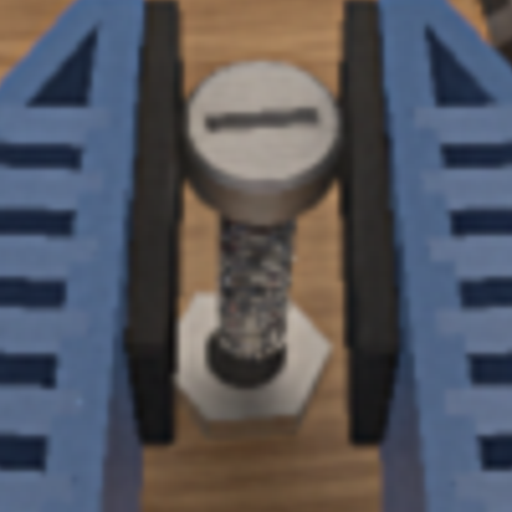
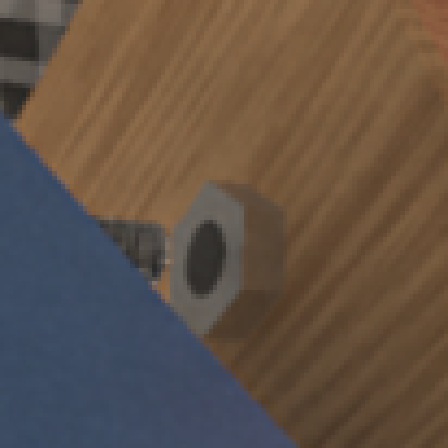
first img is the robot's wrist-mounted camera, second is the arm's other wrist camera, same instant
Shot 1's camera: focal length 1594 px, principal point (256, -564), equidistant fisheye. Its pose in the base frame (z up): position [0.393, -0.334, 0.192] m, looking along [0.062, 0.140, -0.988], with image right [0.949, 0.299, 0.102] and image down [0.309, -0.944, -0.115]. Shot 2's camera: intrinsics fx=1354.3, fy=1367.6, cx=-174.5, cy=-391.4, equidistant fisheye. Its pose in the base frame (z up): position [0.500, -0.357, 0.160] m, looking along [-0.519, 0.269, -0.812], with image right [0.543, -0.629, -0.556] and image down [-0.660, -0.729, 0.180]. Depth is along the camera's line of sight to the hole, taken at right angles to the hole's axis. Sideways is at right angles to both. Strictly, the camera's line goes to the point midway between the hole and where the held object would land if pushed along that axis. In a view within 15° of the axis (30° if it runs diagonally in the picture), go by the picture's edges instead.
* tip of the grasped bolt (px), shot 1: (251, 329)
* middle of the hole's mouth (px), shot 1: (245, 353)
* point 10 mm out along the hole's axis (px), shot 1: (248, 301)
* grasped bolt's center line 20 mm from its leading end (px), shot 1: (257, 209)
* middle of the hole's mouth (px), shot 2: (204, 258)
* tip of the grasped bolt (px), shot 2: (154, 255)
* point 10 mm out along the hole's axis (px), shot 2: (106, 248)
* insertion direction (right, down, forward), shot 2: [0.96, 0.26, 0.14]
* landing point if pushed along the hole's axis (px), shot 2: (207, 260)
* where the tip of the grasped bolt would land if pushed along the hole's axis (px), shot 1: (249, 357)

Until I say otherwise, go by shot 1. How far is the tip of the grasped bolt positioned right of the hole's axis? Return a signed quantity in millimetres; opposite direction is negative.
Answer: 0.4

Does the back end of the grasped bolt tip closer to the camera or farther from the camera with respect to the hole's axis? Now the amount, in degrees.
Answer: 0°
